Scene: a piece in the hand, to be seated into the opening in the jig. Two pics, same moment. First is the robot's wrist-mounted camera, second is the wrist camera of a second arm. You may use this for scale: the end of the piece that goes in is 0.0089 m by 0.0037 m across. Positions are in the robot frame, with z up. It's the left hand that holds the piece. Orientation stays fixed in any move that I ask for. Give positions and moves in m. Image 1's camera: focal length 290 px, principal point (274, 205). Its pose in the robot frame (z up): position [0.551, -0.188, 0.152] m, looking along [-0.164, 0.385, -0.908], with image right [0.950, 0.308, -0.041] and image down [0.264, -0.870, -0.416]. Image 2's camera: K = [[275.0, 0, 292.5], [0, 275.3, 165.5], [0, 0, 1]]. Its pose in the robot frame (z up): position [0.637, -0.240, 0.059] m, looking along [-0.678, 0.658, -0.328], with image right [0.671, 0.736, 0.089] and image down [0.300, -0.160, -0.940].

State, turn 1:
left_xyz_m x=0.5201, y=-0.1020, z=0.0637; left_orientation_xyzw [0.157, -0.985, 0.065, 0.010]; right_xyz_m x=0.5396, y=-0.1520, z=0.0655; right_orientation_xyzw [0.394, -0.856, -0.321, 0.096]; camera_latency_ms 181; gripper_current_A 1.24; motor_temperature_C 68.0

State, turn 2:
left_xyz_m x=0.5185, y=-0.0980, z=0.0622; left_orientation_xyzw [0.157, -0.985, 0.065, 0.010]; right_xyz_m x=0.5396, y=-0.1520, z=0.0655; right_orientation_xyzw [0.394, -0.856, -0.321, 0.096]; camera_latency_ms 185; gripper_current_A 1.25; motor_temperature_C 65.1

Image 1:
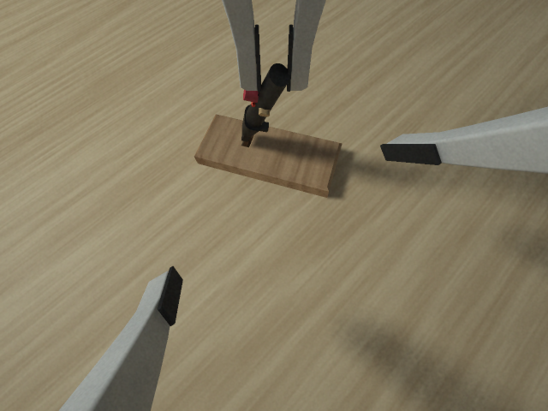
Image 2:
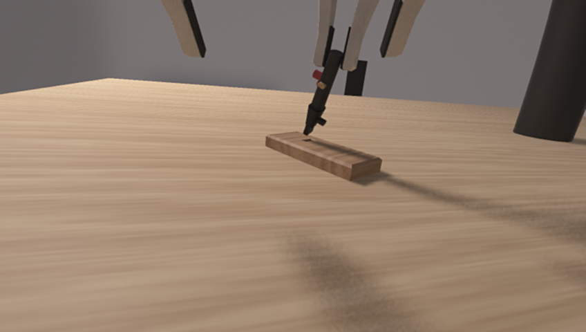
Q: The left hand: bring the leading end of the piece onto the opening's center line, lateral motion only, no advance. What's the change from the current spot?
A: x=0.0012, y=0.0007, z=0.0000
